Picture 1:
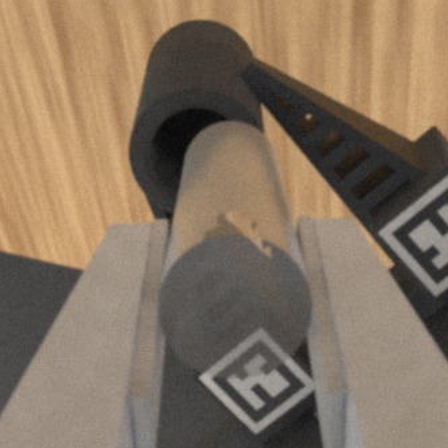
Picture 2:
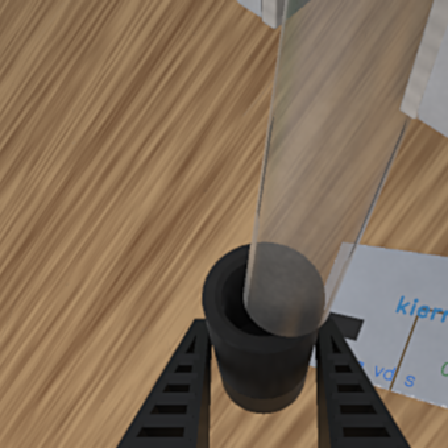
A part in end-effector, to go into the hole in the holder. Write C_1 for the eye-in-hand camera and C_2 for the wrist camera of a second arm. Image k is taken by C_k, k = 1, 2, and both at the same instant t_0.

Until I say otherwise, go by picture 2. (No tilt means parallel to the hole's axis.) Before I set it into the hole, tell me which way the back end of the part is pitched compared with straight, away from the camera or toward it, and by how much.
Away from the camera by 8°

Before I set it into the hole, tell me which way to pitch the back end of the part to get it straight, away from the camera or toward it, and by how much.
Toward the camera by 8°

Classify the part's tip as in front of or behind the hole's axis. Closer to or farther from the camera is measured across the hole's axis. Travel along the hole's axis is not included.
In front

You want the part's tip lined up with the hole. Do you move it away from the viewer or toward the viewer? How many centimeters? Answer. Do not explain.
Away, 0.34 cm

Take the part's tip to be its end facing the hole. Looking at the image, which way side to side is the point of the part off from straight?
Left

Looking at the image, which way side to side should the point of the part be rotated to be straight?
Right
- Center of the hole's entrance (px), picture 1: [197, 156]
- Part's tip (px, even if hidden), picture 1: [231, 166]
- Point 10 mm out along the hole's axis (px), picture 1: [196, 180]
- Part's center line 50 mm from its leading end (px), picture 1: [234, 263]
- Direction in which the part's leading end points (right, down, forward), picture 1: [-0.04, -0.34, 0.94]
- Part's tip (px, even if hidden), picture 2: [286, 301]
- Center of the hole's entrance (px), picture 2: [263, 294]
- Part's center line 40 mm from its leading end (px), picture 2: [348, 78]
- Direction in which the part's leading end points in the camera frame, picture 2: [-0.11, 0.45, 0.88]
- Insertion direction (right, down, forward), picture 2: [0.00, 0.34, 0.94]
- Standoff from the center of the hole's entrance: 0.45 cm
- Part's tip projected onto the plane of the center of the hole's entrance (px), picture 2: [285, 313]
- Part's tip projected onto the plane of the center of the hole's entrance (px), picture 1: [230, 156]
